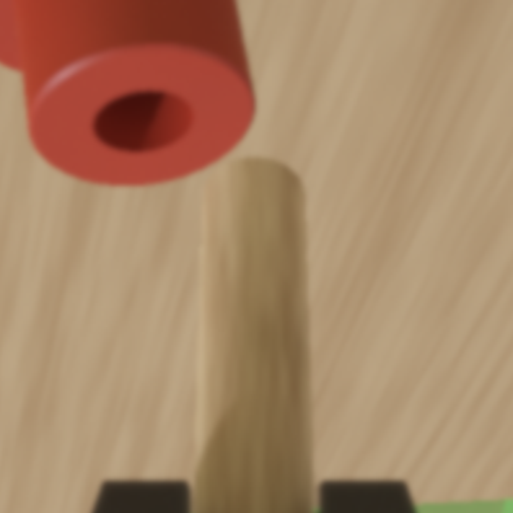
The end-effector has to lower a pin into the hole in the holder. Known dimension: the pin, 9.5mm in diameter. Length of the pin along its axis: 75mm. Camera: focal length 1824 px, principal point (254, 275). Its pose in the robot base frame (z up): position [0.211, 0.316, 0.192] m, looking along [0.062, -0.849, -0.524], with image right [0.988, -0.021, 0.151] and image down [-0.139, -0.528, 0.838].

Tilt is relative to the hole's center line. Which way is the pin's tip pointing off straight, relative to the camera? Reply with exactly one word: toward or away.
away
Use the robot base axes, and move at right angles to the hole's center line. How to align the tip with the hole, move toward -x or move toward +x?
-x
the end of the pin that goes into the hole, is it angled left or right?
right
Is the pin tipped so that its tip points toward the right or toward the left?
Its tip points toward the right.
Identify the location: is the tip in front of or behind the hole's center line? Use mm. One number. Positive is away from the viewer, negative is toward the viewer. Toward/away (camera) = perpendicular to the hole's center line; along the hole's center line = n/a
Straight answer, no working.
-1.4
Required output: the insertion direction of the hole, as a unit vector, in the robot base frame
[0.00, 0.00, -1.00]
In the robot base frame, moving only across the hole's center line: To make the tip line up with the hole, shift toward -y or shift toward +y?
-y
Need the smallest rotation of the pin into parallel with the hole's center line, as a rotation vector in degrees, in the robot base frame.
[15, 8, 0]
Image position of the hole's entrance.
(143, 122)
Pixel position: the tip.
(254, 196)
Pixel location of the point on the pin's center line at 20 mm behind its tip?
(254, 352)
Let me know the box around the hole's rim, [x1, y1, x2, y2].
[92, 90, 193, 152]
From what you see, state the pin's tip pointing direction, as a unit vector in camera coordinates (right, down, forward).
[0.00, -0.69, 0.72]
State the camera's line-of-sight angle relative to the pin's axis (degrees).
41
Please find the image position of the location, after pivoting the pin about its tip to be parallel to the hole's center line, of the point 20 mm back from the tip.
(289, 384)
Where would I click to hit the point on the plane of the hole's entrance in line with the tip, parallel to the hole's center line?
(236, 97)
